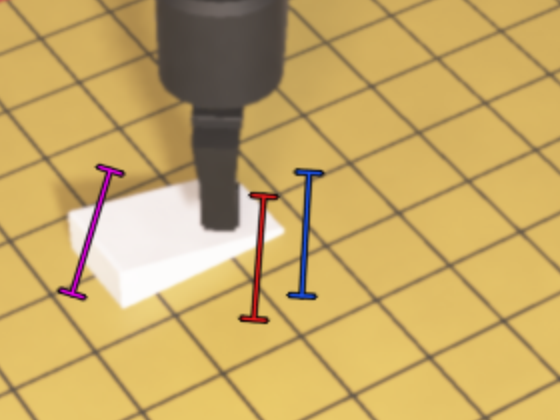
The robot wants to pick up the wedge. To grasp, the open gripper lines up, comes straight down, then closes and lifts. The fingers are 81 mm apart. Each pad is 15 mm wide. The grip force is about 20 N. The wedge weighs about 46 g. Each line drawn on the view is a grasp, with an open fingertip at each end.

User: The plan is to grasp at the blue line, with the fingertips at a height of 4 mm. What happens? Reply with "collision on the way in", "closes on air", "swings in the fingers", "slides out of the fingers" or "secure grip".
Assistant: closes on air
